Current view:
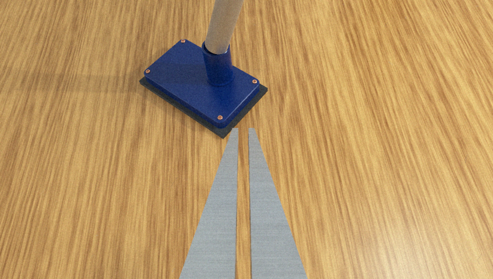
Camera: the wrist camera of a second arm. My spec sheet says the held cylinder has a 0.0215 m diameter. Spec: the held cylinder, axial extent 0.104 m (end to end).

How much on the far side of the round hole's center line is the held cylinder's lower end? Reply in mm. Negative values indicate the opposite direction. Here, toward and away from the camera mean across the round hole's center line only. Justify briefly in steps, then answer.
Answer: Leading end at x=216, y=44, round hole at x=215, y=45
Gap along the axis ≈ 5.8 mm
Pushed straight in, it lands at x=217, y=49
Its miss has a component of 4.0 px nearer to the camera
Scale that way ≈ 0.77 px/mm
Offset = 4.0 / 0.77 = 5.2 mm
Answer: -5.2

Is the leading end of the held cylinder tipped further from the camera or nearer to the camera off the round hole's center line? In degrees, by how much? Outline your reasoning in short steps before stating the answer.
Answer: Leading end at x=216, y=44
30 mm back along its center line: x=223, y=20
If it were straight, that would be at x=212, y=17
The difference has a component of 2.7 px nearer to the camera
At about 0.81 px/mm, that's 2.7 / 0.81 = 3.3 mm
Its rear end leans asin(3.3 / 30) = 6° that way, so its leading end points further from the camera
Answer: Further, 6 degrees
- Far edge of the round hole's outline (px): x=214, y=37
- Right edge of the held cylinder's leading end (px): x=227, y=45
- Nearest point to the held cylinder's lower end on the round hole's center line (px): x=214, y=41
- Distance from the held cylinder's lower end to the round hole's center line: 5.3 mm
